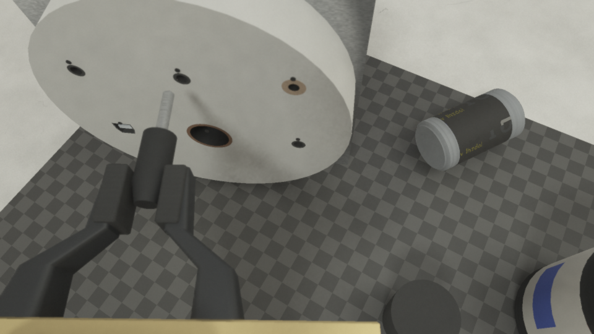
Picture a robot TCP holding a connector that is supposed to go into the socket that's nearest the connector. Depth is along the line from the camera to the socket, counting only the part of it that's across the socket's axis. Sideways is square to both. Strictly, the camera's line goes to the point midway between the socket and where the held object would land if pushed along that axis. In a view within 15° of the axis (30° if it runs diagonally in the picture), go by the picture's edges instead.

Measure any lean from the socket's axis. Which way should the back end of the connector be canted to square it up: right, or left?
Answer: It should be canted left.
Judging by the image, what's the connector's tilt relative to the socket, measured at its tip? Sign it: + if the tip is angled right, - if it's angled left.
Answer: -5°
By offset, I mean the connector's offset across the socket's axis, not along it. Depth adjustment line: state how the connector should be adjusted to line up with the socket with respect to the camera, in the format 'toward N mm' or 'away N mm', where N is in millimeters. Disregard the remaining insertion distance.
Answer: away 3.1 mm
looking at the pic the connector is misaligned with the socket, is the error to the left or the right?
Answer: to the left
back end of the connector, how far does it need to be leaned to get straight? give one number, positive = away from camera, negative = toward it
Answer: +5°
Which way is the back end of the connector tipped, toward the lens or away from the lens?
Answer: Toward the lens
